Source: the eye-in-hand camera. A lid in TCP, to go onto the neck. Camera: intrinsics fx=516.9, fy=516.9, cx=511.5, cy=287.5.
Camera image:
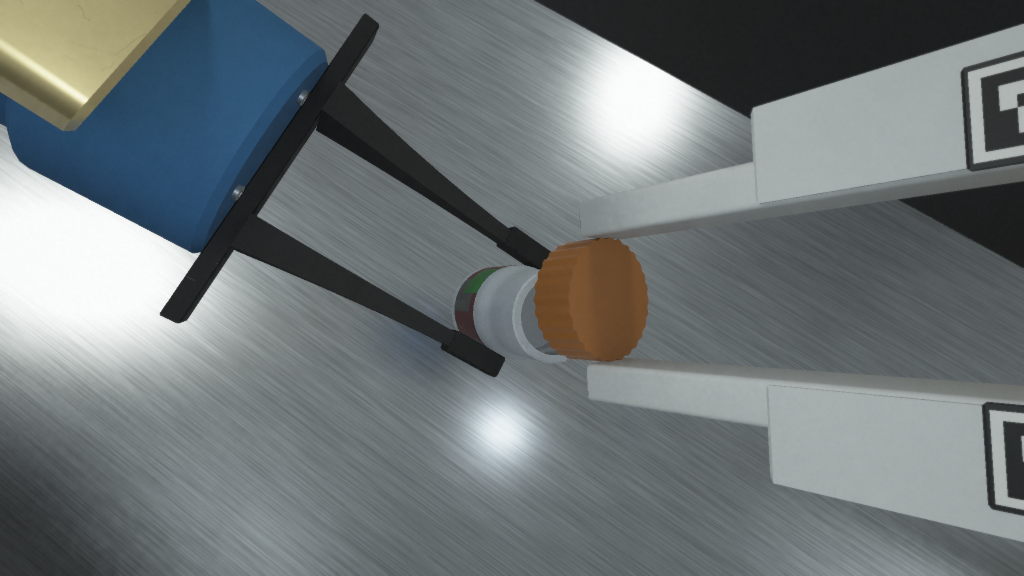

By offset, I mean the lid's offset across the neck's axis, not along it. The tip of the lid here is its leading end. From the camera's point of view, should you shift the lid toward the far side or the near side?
The far side

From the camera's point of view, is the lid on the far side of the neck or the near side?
The near side

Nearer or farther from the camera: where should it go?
farther

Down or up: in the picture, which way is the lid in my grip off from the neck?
up

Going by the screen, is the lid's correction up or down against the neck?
The correction is down on the screen.

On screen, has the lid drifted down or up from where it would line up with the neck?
Up

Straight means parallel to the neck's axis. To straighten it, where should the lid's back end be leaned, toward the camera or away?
It should be leaned toward the camera.

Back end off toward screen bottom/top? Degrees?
Toward screen top, 4°

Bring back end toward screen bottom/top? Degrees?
Toward screen bottom, 4°

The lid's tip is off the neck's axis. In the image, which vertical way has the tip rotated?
Down
